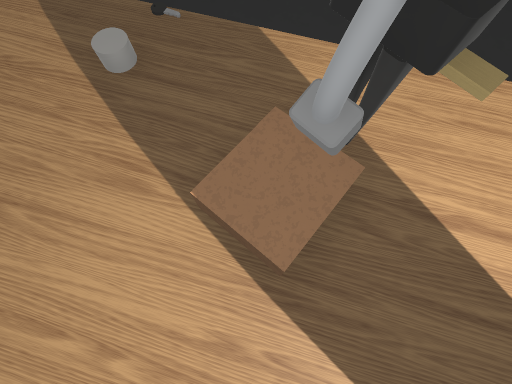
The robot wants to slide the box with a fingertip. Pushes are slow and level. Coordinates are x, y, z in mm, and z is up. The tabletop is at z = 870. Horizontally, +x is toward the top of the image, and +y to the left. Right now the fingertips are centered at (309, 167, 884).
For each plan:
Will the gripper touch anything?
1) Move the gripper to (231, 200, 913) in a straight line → Yes.
